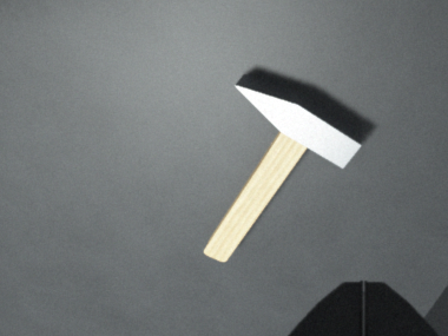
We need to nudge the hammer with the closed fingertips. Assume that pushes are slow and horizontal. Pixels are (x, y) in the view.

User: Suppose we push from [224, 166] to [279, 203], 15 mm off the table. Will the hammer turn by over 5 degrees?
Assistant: Yes.

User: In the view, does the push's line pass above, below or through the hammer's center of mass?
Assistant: Below it

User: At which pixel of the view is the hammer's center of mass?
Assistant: [303, 131]

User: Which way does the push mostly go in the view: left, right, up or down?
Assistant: right
